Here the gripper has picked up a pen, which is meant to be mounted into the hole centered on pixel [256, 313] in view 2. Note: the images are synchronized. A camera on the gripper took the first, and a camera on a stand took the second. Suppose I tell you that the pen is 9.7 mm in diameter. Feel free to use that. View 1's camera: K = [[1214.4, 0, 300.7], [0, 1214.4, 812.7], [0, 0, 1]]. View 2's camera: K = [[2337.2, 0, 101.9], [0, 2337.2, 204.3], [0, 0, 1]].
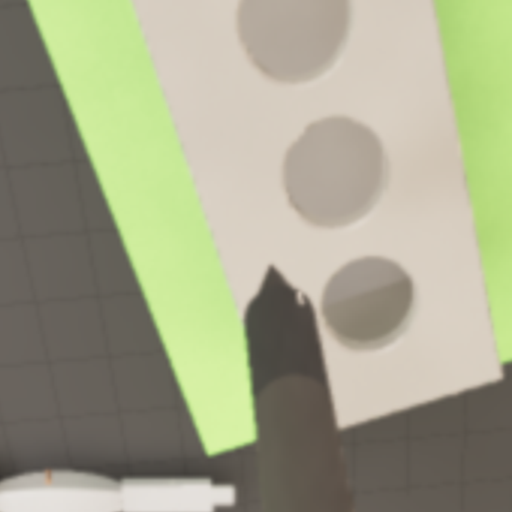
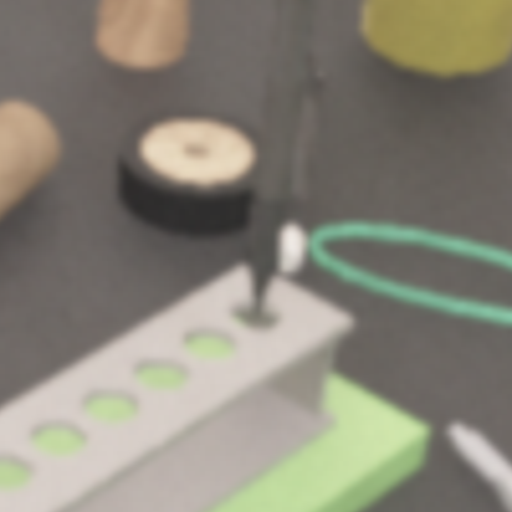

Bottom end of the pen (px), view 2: x=256, y=315
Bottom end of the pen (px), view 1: x=271, y=267
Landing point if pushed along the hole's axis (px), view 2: x=251, y=355
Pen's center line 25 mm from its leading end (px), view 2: x=266, y=239
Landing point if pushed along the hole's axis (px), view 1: x=265, y=228
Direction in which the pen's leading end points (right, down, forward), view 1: [-0.08, -0.73, 0.68]
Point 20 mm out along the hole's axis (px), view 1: x=386, y=367
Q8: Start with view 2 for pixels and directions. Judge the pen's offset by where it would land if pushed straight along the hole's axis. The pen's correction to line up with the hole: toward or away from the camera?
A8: Away
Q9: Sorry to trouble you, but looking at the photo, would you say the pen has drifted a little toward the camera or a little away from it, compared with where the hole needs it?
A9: toward
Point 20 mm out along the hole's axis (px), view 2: x=263, y=255
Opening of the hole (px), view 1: x=369, y=307
